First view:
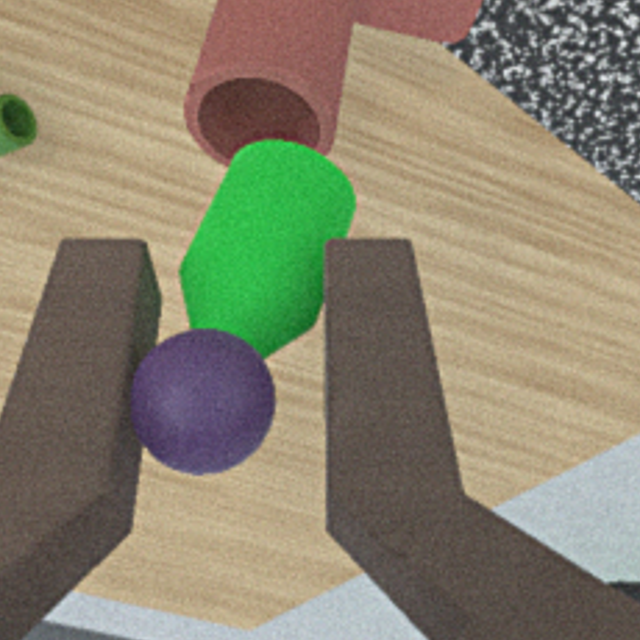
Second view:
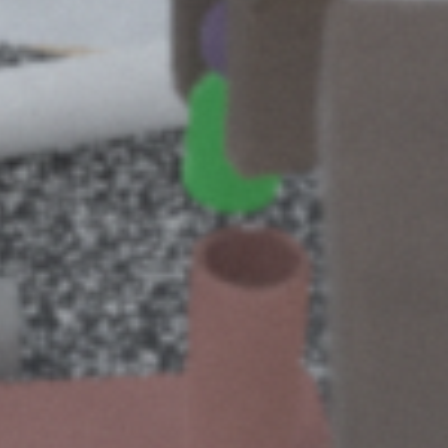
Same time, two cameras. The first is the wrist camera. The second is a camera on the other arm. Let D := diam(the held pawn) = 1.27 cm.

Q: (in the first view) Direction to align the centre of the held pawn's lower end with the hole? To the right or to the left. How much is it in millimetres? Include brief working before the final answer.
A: Leading end at (293, 187), hole at (258, 127)
Gap along the axis ≈ 9.4 mm
Pushed straight in, it lands at (306, 120)
Its miss has a component of 45.2 px to the right
Scale that way ≈ 9.72 px/mm
Offset = 45.2 / 9.72 = 4.7 mm
Answer: Left, 4.7 mm

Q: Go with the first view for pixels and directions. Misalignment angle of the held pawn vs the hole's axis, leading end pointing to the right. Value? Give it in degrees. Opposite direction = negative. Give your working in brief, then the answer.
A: Leading end at (293, 187)
20 mm back along its center line: (220, 361)
If it were straight, that would be at (258, 370)
The difference has a component of 38.9 px to the left
At about 12.4 px/mm, that's 38.9 / 12.4 = 3.1 mm
Its tail end leans asin(3.1 / 20) = 9° that way, so its leading end points to the right
Answer: 9

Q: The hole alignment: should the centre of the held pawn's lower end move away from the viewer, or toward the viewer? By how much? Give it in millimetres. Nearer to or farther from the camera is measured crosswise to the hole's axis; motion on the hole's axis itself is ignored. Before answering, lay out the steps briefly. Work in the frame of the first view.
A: The first view: leading end at (293, 187), hole at (258, 127)
The second view: leading end at (231, 181), hole at (251, 258)
Let g be the gap along the axis, d the offset away from the first view's camera, and s the offset to the right in the first view
s ≈ 4.6 mm
In the first view it looks 4.7 mm out along the axis: 0.7 g + 0.71 d - 0.03 s = 4.7
In the second view it looks -3.3 mm across the axis (right is positive): 0.98 d - 0.18 s = -3.3
Solving: g = 9.5 mm, d = -2.5 mm
Answer: Away, 2.5 mm

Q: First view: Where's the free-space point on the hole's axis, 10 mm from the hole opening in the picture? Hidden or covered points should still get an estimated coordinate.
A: (241, 198)

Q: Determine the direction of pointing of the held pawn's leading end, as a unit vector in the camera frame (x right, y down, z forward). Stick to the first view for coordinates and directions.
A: [0.28, -0.78, 0.56]

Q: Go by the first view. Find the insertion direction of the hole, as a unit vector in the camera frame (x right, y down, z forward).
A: [0.13, -0.81, 0.57]

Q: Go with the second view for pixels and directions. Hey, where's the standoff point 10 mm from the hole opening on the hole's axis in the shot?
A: (255, 196)

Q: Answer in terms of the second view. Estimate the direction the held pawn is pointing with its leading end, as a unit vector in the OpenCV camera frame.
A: [-0.08, 0.77, 0.64]

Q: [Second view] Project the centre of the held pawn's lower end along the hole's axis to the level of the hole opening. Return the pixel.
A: (228, 239)
